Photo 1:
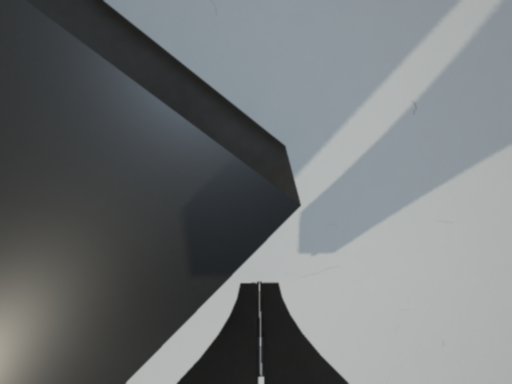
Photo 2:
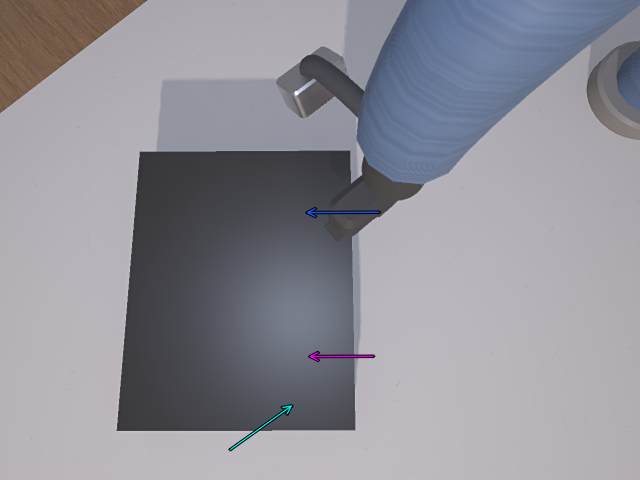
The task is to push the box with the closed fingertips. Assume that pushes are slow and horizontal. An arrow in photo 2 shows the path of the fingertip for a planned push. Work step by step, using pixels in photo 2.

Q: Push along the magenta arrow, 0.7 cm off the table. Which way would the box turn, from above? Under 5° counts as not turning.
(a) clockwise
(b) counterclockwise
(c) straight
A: Center of mass: (244, 284)
Path: (373, 356) to (310, 356)
Looking along the push, its line passes 5.8 cm left of the center of mass.
Pushing on the left turns it clockwise.
Answer: a
